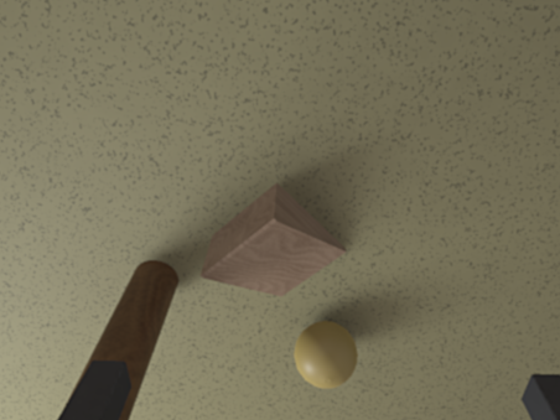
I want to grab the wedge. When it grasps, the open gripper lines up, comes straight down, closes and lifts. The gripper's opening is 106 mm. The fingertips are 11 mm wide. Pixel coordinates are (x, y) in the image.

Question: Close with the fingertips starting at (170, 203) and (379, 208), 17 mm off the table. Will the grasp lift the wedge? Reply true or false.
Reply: false
